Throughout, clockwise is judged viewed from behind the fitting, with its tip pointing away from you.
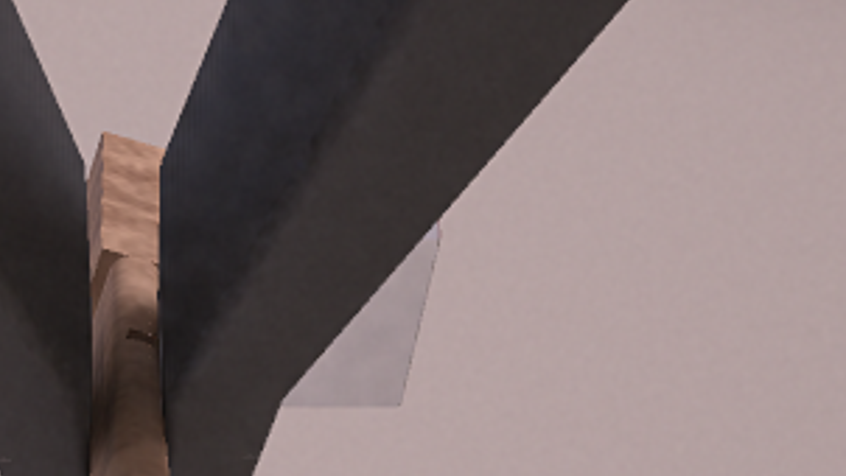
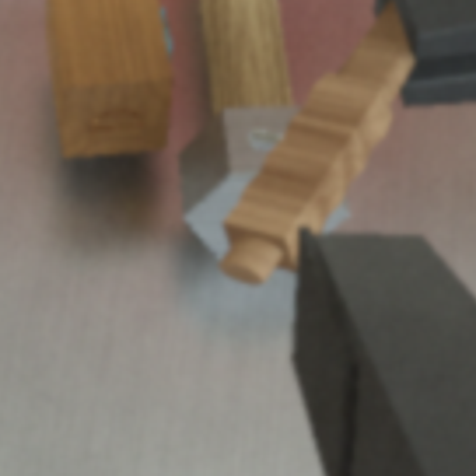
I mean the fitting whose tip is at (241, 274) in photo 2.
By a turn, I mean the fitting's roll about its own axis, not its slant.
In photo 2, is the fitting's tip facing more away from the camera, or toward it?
toward
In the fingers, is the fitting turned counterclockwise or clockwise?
clockwise
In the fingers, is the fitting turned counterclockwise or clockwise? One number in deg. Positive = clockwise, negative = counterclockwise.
17.7
